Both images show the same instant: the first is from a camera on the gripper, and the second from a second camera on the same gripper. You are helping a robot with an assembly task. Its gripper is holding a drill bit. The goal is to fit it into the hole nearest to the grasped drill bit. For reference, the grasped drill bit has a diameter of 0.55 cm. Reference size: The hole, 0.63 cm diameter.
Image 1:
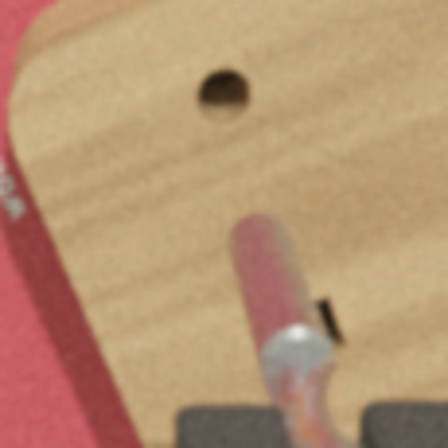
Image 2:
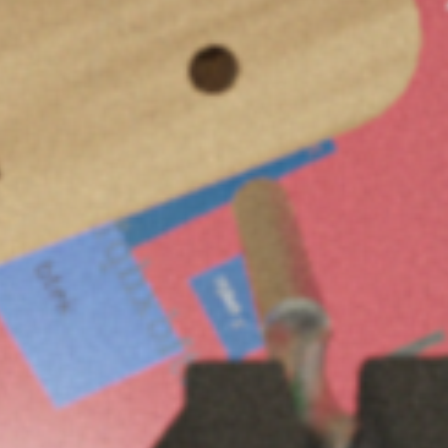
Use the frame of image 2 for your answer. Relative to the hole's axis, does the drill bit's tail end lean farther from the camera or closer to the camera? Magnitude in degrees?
1° farther
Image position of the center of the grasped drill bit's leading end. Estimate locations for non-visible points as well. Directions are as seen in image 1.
[258, 239]
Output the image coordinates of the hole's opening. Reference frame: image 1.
[223, 96]
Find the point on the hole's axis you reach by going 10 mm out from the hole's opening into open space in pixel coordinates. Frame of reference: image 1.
[232, 123]
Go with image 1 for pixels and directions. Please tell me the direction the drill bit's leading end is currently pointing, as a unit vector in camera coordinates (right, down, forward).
[0.01, -0.50, 0.87]
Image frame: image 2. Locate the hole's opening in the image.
[213, 70]
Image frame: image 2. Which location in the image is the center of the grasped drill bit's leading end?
[260, 203]
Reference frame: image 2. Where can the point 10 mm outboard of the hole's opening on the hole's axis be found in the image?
[220, 96]
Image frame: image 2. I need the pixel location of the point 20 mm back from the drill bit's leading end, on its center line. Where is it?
[287, 299]
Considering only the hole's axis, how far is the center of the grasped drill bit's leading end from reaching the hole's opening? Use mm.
42.6 mm
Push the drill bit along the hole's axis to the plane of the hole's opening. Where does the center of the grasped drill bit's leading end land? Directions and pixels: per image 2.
[221, 69]
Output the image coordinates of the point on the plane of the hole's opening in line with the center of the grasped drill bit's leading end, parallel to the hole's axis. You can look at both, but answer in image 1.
[216, 97]
